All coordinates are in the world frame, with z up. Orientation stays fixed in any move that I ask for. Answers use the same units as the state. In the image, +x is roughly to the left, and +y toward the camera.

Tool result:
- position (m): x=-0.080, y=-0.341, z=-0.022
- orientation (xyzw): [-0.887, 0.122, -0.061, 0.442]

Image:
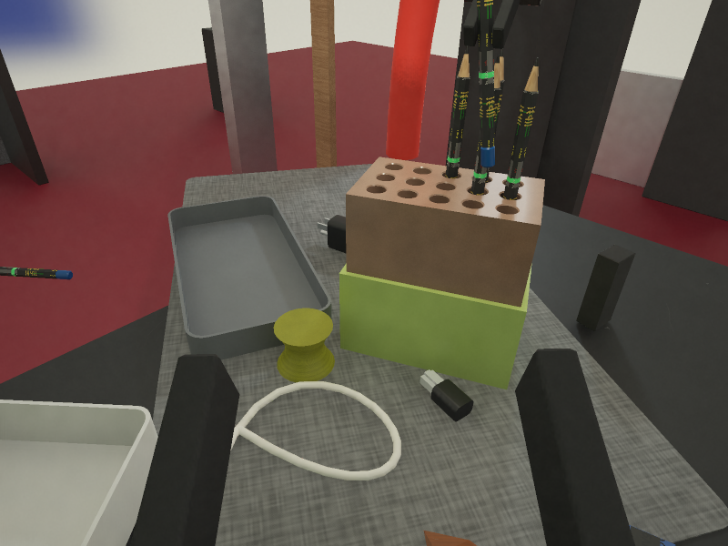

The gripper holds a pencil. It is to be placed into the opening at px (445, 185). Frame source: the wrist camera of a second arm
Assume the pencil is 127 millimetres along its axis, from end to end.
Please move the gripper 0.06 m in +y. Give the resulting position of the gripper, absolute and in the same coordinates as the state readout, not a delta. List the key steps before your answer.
Now at x=-0.080, y=-0.341, z=-0.022
Move by x=0.000, y=0.060, z=0.000
x: -0.080 + 0.000 = -0.080
y: -0.341 + 0.060 = -0.281
z: -0.022 + 0.000 = -0.022
Answer: x=-0.080, y=-0.281, z=-0.022
